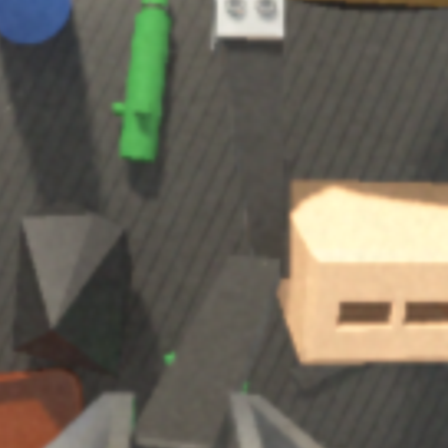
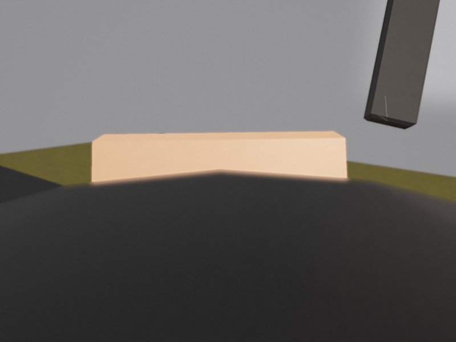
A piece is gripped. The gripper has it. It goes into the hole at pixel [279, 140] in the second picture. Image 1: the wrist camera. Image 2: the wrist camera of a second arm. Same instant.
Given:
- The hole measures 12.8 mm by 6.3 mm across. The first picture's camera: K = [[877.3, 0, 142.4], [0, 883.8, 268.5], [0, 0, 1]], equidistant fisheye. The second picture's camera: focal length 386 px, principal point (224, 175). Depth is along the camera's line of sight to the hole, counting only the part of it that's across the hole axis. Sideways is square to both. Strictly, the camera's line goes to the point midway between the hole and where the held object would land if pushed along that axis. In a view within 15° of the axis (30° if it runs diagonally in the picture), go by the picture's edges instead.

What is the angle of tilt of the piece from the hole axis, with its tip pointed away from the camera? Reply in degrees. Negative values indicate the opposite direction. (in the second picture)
-4
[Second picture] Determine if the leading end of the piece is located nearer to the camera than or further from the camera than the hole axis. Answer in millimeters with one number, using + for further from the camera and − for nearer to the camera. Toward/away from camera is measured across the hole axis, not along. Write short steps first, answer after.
The second picture: tip at (388, 123), hole at (279, 140)
The first picture: tip at (256, 267), hole at (365, 315)
Let g be the gap along the axis, d the offset away from the second picture's camera, and s the offset to the right in the second picture
s ≈ 28.9 mm
In the second picture it looks 3.2 mm out along the axis: 0.99 g - 0.17 d + 0.02 s = 3.2
In the first picture it looks -15.8 mm across the axis (right is positive): -0.75 d - 0.66 s = -15.8
Solving: g = 1.9 mm, d = -4.4 mm
Answer: -4.4
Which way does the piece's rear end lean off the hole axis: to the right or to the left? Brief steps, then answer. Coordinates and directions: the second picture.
Tip at (388, 123)
30 mm back along its center line: (410, 14)
If it were straight, that would be at (382, 11)
The difference has a component of 28.6 px to the right
At about 4.13 px/mm, that's 28.6 / 4.13 = 6.9 mm
Its rear end leans asin(6.9 / 30) = 13° that way, so its tip points to the left
Answer: right
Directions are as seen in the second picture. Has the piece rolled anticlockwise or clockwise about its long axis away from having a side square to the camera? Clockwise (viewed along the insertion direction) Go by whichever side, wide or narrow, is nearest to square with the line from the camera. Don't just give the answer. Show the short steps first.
Across its tip, its midline runs from (369, 119) to (408, 128)
Square to the camera, that would run from (368, 121) to (410, 126)
So it's rolled about 21° anticlockwise
Answer: anticlockwise
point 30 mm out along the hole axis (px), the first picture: (396, 371)
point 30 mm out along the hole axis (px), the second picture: (276, 40)
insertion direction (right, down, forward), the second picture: [0.02, 1.00, -0.09]
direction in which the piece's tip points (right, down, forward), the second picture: [-0.22, 0.97, -0.09]
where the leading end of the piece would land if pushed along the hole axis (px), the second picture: (389, 130)
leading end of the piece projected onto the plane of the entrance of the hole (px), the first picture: (255, 264)
